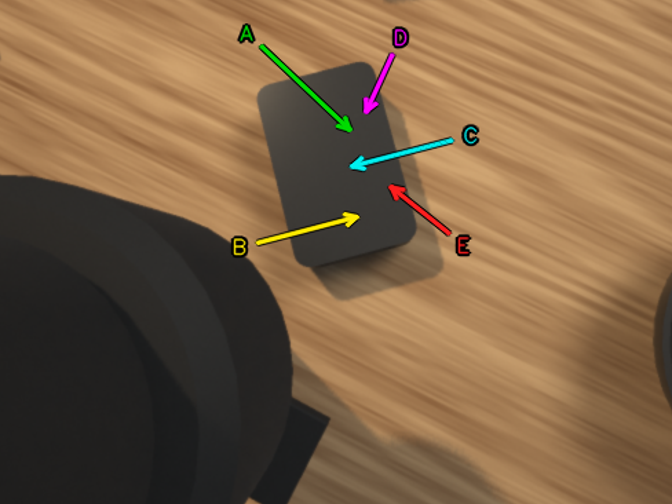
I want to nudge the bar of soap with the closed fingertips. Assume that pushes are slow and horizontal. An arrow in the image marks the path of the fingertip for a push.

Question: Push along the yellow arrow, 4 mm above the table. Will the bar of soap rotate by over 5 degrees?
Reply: Yes.
